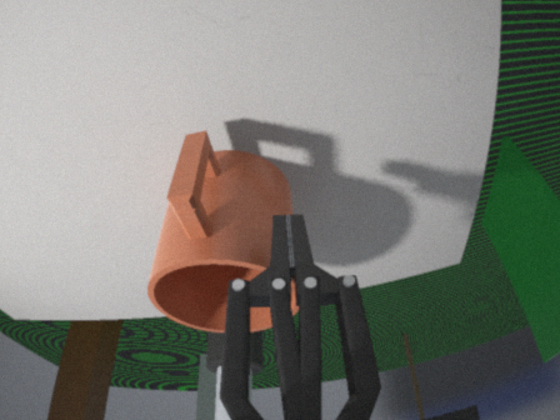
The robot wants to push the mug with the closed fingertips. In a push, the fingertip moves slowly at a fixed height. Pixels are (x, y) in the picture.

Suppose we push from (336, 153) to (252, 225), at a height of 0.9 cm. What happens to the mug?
It slides, and turns clockwise by about 45° (seen from above).
